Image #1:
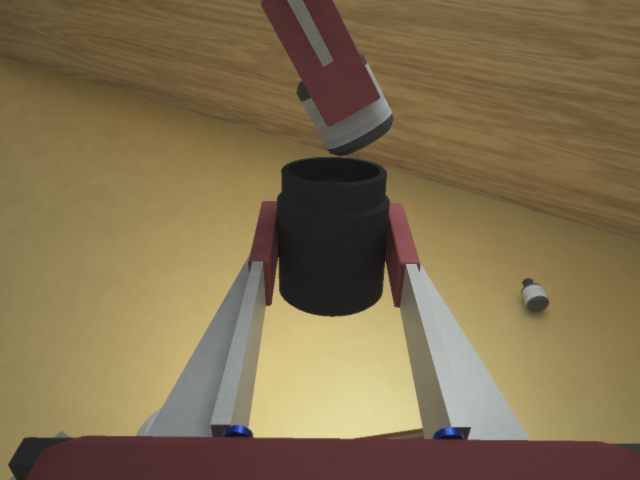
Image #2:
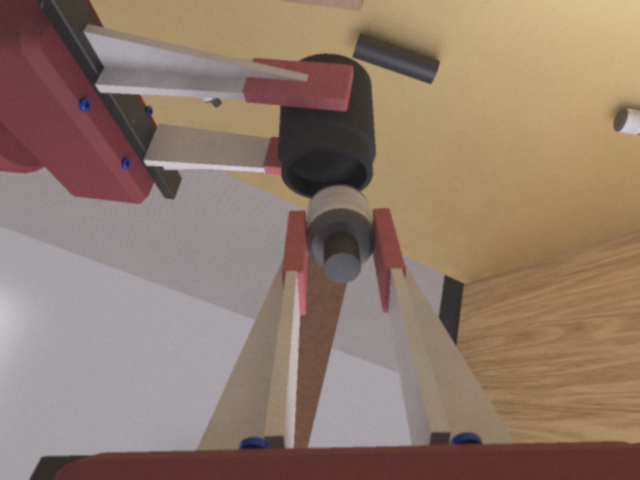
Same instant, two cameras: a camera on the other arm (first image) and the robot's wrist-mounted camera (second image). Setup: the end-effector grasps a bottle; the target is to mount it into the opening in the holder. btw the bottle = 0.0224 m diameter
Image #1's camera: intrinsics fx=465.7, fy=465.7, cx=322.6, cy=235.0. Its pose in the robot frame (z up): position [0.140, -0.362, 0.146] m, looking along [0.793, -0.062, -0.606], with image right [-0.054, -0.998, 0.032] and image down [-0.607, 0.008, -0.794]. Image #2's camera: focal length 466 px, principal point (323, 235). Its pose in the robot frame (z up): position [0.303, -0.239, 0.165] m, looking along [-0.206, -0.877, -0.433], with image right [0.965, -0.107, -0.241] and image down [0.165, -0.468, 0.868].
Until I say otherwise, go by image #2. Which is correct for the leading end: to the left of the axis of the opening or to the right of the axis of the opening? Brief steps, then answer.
Leading end at (338, 209), opening at (327, 176)
Gap along the axis ≈ 8.3 mm
Pushed straight in, it lands at (337, 190)
Its miss has a component of 10.7 px to the right
Scale that way ≈ 2.76 px/mm
Offset = 10.7 / 2.76 = 3.9 mm
Final answer: right
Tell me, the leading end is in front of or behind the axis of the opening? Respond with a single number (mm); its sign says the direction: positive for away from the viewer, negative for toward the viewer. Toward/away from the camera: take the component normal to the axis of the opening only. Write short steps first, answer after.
Image #2: leading end at (338, 209), opening at (327, 176)
Image #1: leading end at (364, 140), opening at (334, 169)
Let g be the gap along the axis, d the offset away from image #2's camera, and s the offset to the right in image #2
s ≈ 3.9 mm
In image #2 it looks 12.0 mm out along the axis: 0.82 g + 0.58 d - 0.01 s = 12.0
In image #1 it looks 9.0 mm across the axis (right is positive): 1.0 d - 0.01 s = 9.0
Solving: g = 8.3 mm, d = 9.0 mm
Final answer: 9.0
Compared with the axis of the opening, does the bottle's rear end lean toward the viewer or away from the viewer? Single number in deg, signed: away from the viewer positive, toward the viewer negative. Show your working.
If it were straight, the bottle would be seen about 59° from end-on
It's seen about 29° from end-on
Its rear end leans 59 - 29 = 30° toward the viewer, so its leading end points away from the viewer
Final answer: -30
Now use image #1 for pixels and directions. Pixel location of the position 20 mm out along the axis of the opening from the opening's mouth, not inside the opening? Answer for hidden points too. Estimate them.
(335, 102)
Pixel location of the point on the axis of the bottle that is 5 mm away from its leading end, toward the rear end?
(356, 126)
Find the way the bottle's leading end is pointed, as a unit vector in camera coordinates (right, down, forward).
[0.49, 0.81, 0.32]
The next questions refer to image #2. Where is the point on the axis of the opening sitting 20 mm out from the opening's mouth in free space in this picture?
(327, 225)
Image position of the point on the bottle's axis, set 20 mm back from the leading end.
(340, 238)
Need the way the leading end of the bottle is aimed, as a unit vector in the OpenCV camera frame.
[-0.01, -0.52, 0.85]
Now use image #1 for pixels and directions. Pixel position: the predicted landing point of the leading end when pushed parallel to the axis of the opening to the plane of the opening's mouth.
(362, 166)
